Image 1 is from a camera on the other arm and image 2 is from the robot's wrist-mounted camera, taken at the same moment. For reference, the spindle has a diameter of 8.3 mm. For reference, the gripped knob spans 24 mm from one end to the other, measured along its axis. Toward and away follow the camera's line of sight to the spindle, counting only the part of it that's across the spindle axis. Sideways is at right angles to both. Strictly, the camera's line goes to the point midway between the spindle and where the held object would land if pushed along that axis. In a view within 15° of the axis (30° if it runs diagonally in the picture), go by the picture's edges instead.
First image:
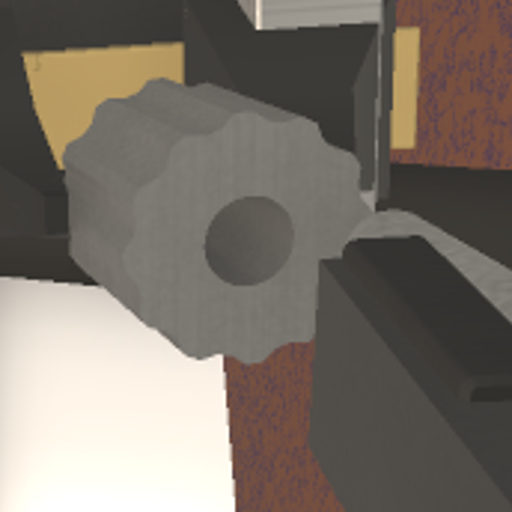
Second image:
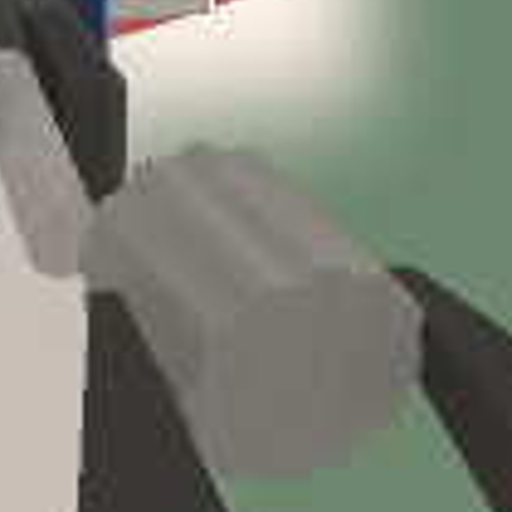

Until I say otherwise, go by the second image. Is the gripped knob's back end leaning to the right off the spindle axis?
yes
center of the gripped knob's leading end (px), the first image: [249, 241]
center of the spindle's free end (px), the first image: [389, 255]
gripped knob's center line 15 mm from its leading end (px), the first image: [191, 207]
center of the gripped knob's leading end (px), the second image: [184, 244]
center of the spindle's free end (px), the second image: [65, 246]
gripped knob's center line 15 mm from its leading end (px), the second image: [257, 326]
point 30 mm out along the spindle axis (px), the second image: [141, 440]
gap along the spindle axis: 3 mm
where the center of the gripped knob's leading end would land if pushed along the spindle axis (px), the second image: [175, 226]
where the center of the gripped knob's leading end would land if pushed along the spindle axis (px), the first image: [257, 248]
